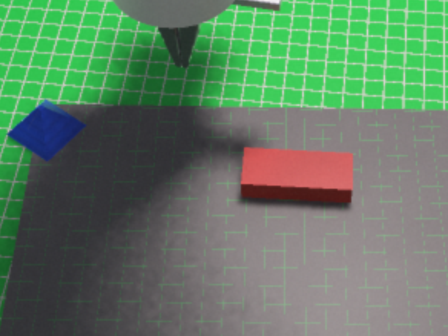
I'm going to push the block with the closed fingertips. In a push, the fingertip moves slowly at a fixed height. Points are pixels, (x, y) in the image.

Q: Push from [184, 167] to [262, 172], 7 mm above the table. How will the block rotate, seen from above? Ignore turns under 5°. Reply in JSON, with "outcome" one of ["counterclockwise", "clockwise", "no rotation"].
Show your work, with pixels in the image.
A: In the image, it goes mostly right.
The center of mass is at [297, 175].
The push's line passes through the center of mass.
Pushing right, through the center of mass, slides it with almost no turn.
Answer: {"outcome": "no rotation"}
